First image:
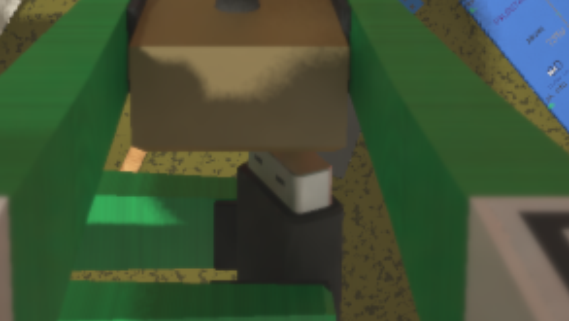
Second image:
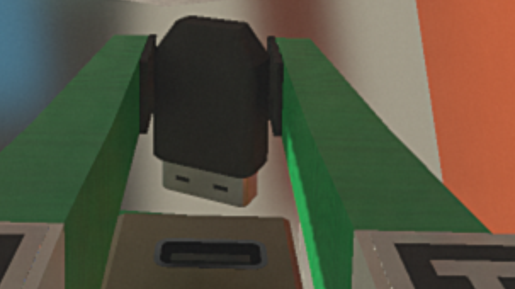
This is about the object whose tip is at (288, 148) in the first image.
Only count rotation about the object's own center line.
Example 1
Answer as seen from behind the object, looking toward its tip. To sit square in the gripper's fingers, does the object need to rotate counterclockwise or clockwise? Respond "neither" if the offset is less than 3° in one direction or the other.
Counterclockwise

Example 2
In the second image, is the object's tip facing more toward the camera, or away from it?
Away

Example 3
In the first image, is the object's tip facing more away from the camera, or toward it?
Toward
